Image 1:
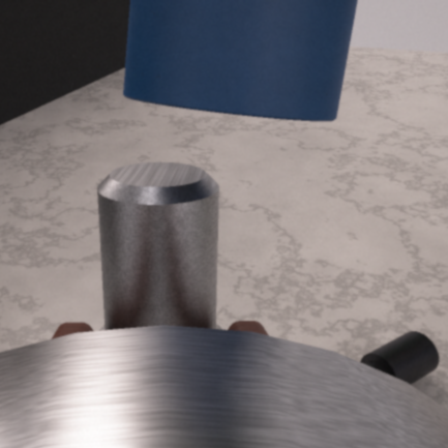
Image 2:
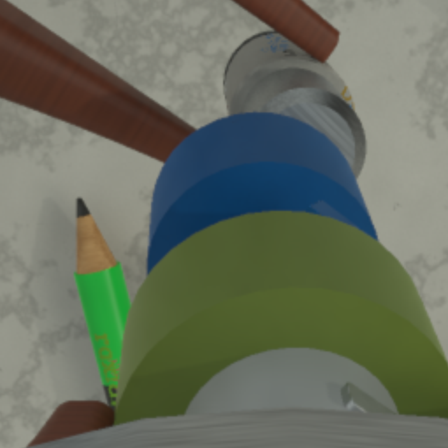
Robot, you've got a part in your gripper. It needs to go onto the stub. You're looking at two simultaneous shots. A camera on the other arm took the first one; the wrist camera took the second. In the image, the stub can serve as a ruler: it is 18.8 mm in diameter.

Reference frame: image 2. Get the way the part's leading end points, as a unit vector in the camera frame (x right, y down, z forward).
[-0.09, -0.46, 0.88]
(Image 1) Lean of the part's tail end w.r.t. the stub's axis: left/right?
right
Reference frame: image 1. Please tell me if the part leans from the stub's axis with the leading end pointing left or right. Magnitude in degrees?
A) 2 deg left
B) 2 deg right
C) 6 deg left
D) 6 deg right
C
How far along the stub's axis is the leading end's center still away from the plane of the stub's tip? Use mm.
10.3 mm
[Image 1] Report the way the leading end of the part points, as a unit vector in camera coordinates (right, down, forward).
[-0.10, 0.95, 0.29]
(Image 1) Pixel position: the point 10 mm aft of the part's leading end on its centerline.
(238, 33)
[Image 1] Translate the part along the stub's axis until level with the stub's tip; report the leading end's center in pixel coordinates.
(226, 178)
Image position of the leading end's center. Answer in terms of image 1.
(228, 107)
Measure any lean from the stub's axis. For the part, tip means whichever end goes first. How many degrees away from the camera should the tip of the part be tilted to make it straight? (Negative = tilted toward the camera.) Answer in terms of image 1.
6°
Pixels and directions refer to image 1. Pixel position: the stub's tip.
(158, 173)
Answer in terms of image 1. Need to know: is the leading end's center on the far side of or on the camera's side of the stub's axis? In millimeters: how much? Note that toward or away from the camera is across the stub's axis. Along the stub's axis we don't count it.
camera's side, 2.5 mm
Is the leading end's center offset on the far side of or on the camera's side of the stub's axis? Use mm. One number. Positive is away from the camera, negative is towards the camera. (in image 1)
-2.5
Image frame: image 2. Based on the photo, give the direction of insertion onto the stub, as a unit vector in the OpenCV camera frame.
[-0.08, -0.33, 0.94]
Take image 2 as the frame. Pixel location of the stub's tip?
(307, 151)
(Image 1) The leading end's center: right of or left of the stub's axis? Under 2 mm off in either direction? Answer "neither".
right
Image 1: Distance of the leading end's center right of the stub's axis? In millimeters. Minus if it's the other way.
10.3
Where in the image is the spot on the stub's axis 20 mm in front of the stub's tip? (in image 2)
(320, 181)
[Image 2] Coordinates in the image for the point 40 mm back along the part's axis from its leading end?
(276, 352)
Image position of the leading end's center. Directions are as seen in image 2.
(256, 212)
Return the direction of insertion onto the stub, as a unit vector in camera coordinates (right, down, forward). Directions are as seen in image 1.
[0.01, 0.92, 0.39]
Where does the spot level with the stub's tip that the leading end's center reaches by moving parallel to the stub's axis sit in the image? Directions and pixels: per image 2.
(253, 195)
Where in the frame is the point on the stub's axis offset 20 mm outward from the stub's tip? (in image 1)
(155, 34)
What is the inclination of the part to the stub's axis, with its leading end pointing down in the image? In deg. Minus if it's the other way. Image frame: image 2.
-8
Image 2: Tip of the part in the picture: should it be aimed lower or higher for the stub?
lower
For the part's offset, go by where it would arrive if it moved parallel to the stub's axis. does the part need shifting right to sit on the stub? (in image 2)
yes
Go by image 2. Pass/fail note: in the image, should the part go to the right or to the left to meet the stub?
To the right
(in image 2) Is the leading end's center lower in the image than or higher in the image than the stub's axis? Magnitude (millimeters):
lower, 6.7 mm
